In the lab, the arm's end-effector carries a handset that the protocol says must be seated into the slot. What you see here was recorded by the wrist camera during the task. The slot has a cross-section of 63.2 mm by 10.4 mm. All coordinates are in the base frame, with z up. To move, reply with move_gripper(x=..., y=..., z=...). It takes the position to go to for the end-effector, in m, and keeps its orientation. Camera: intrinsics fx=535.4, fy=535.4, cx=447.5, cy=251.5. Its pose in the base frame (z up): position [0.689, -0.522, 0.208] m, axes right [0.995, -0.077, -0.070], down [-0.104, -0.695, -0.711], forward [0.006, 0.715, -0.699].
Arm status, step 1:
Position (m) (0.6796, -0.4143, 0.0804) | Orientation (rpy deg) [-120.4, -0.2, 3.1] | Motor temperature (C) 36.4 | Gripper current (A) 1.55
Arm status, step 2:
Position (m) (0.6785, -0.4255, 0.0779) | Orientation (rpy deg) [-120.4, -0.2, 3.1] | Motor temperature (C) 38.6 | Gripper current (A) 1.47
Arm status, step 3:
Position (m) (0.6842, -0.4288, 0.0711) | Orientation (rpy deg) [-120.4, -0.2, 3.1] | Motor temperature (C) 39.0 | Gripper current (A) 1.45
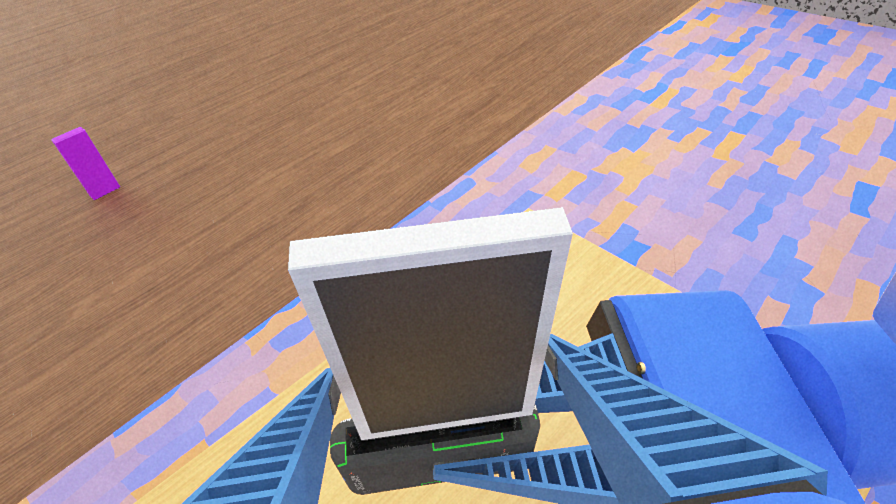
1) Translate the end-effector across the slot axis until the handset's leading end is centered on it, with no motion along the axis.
move_gripper(x=0.6793, y=-0.4312, z=0.0710)

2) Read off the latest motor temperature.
39.0 C

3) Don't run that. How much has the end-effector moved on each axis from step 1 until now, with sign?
(0.0046, -0.0145, -0.0093)
